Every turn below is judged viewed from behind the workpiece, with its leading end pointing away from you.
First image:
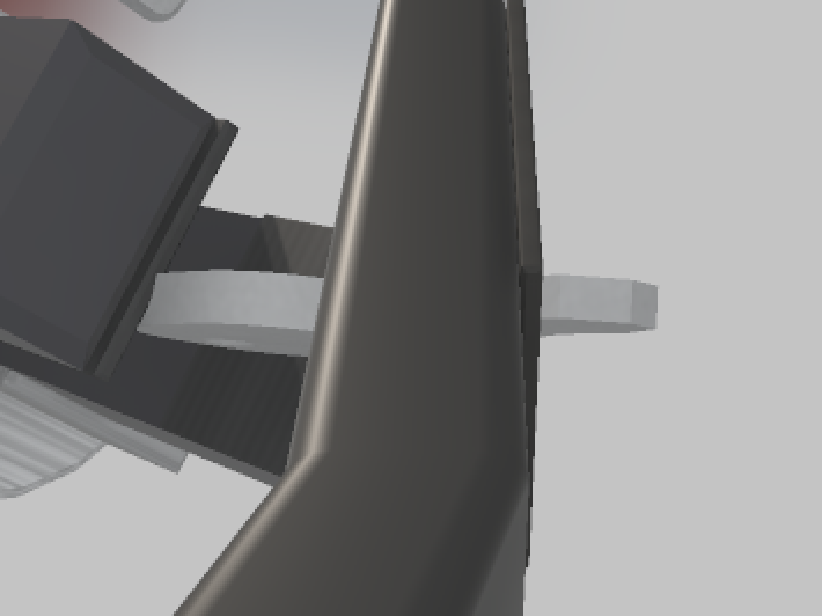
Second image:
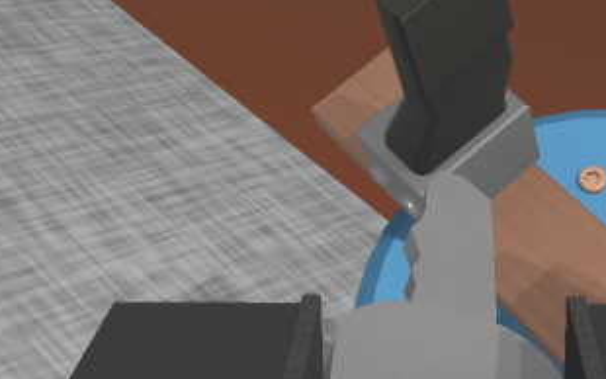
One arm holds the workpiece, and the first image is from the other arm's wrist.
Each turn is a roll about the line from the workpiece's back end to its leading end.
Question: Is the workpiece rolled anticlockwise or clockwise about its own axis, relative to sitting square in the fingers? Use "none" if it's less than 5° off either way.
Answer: Clockwise
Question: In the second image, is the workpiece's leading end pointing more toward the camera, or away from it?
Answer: Away
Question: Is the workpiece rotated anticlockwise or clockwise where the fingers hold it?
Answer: Clockwise
